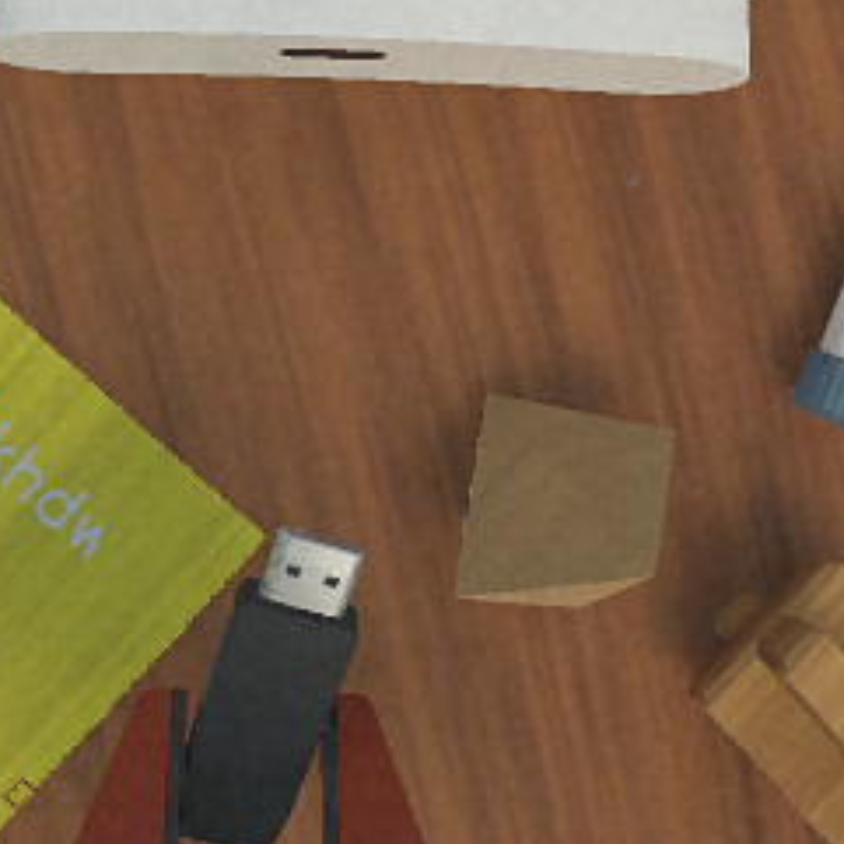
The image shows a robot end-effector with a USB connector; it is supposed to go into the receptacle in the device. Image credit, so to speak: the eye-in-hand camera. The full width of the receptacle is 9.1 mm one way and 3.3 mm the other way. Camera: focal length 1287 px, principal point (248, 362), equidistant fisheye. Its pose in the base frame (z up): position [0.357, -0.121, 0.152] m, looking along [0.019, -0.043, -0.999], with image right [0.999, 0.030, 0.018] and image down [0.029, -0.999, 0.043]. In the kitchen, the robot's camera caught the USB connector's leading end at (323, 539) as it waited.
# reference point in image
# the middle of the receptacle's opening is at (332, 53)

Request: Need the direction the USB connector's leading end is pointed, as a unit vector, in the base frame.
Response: [0.25, 0.94, 0.25]
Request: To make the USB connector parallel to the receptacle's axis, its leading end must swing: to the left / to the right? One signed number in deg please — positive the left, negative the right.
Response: +16
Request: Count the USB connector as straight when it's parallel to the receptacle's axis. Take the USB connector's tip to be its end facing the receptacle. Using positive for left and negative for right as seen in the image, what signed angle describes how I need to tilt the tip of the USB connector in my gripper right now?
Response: 16°
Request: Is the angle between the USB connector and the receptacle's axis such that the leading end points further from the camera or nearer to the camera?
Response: nearer
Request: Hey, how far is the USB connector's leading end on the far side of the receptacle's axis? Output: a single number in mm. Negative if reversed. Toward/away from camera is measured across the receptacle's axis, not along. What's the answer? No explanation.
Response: -0.7
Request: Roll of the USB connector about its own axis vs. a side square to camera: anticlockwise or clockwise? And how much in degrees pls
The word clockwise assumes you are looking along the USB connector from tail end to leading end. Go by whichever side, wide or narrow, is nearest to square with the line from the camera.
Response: 8° clockwise
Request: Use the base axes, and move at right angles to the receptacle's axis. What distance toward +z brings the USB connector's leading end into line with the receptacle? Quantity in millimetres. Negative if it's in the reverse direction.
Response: -0.7
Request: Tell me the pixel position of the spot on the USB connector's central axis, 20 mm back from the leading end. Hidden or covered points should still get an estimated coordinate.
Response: (261, 715)
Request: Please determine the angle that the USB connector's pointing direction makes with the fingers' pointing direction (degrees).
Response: 65
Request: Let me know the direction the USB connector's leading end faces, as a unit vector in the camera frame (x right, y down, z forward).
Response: [0.28, -0.92, -0.29]
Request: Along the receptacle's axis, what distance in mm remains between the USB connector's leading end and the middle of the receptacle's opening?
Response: 44.6 mm
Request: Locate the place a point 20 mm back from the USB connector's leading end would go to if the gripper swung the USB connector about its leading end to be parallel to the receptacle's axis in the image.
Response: (316, 745)
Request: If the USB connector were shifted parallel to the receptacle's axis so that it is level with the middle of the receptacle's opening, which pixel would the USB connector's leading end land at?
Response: (334, 52)
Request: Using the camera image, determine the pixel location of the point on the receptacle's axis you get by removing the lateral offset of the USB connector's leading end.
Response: (321, 538)
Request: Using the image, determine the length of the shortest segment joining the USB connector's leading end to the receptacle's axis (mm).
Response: 0.7
